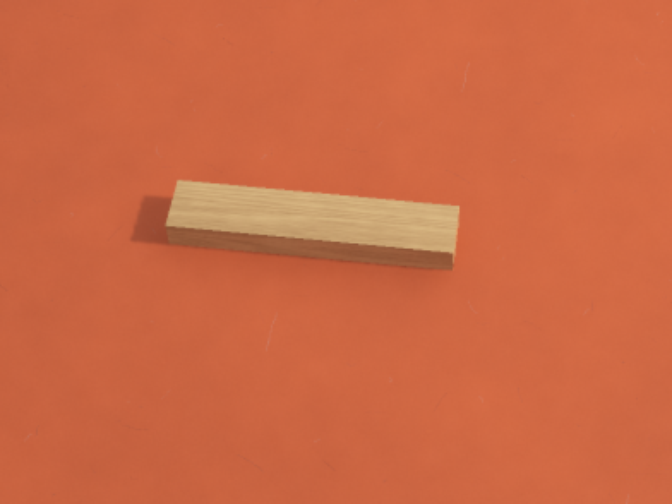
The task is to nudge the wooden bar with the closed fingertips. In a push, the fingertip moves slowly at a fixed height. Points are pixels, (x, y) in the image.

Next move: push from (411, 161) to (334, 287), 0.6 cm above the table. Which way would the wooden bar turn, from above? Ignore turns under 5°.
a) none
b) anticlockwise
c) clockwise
c
